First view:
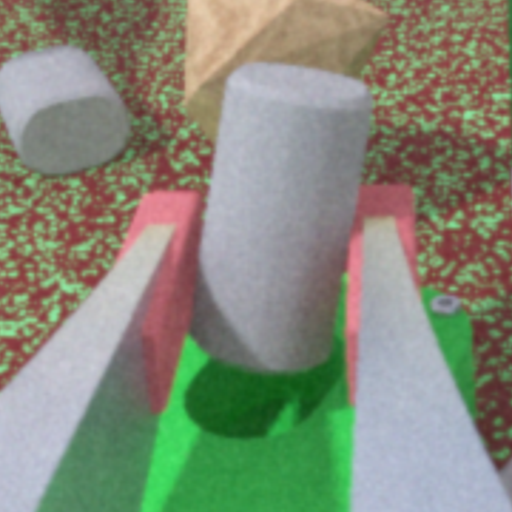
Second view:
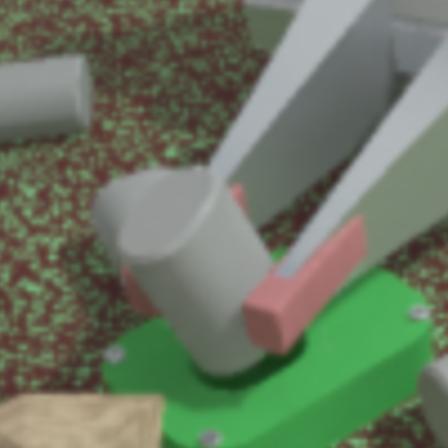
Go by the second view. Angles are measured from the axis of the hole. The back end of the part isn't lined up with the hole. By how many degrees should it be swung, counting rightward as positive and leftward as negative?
+20°
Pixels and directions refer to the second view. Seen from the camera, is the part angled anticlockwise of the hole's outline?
Yes
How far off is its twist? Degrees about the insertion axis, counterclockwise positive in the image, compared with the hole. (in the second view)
+21
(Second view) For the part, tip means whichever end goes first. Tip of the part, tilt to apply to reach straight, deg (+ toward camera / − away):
3°
